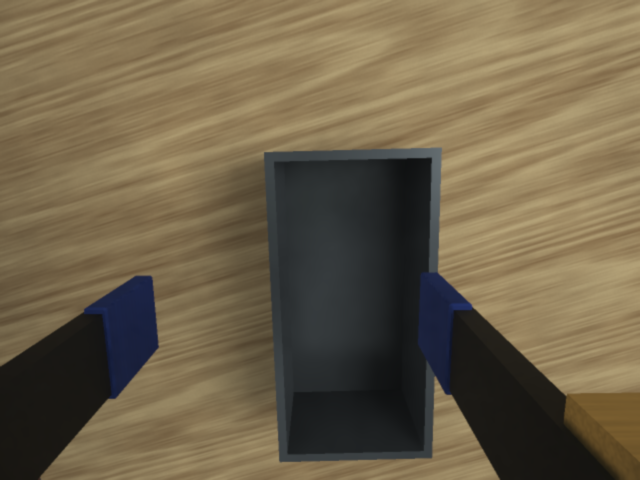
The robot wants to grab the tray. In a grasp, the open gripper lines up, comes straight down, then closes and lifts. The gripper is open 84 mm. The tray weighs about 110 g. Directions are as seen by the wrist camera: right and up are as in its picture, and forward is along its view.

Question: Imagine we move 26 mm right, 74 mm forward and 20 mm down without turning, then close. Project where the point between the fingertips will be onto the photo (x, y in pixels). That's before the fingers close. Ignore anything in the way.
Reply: (351, 325)

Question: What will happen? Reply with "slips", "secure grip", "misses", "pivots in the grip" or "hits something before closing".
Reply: secure grip

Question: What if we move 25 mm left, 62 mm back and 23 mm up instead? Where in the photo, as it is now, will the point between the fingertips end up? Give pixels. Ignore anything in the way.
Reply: (111, 239)

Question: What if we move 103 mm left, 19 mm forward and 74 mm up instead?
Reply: (9, 98)

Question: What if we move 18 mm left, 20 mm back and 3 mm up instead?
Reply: (216, 311)

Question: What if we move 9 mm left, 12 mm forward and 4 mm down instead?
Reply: (263, 317)
